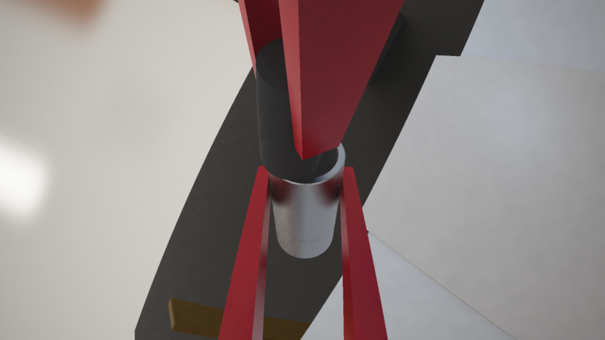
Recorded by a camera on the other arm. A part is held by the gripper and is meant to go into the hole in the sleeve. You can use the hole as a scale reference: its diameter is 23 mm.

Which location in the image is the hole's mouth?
[305, 152]
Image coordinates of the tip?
[289, 155]
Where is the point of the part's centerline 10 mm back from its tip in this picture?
[292, 137]
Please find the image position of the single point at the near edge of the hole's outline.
[306, 178]
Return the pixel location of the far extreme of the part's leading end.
[290, 132]
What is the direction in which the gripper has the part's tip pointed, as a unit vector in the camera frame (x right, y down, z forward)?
[-0.11, 0.54, 0.83]
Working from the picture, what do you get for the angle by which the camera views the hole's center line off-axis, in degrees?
42 degrees
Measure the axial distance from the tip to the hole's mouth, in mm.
2 mm
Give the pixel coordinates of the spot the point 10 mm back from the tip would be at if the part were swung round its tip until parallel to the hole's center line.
[289, 134]
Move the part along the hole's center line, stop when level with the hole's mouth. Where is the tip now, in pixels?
[290, 158]
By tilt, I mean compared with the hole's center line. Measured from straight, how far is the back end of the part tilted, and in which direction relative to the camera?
6°, toward the camera
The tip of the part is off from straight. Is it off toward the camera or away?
away
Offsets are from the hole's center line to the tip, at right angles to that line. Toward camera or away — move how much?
3 mm away from the camera.
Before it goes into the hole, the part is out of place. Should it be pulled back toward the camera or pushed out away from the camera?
Pushed out
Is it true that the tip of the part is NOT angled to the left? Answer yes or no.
no
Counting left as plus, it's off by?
6 mm
